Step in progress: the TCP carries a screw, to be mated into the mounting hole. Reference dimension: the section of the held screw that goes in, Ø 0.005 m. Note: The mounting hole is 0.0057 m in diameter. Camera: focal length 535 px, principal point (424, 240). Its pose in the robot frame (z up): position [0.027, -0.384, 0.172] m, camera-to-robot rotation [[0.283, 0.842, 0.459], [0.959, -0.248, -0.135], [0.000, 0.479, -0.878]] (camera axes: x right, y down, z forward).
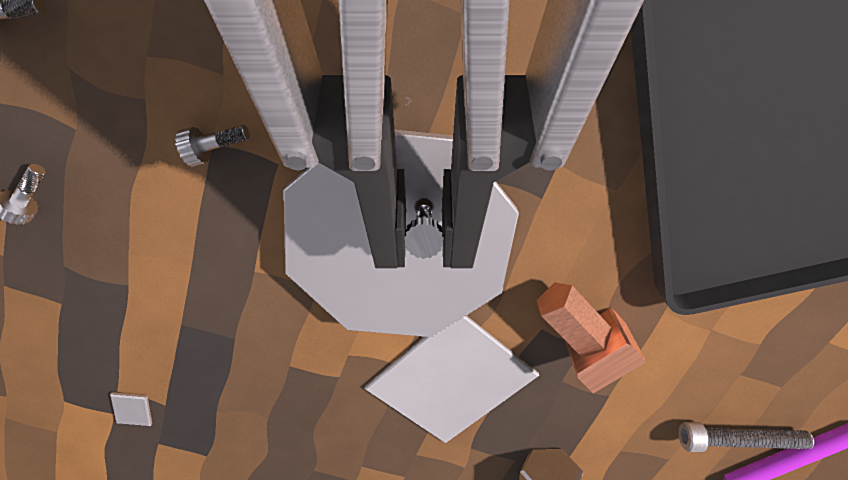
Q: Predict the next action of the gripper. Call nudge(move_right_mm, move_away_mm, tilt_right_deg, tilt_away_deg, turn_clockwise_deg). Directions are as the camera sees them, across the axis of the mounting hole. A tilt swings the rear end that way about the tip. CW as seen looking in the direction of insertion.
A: nudge(0.1, -1.5, 0, 0, 0)
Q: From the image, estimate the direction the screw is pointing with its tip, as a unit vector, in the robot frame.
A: [0.00, 0.00, -1.00]
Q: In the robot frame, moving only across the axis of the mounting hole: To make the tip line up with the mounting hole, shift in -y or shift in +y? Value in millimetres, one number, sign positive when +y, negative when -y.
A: 0.5
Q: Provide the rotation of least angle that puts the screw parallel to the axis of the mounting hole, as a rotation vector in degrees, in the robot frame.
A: [0, 0, 0]
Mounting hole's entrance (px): (424, 206)
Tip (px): (423, 211)
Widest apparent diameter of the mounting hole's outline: 17 px
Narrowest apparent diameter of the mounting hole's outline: 15 px
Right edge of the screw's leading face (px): (431, 211)
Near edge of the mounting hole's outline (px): (424, 199)
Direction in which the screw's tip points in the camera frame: [0.00, -0.48, 0.88]
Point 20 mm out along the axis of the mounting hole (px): (424, 235)
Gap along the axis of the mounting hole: 0.2 mm
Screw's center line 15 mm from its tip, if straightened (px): (423, 232)
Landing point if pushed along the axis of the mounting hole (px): (423, 211)
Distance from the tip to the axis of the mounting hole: 1.5 mm
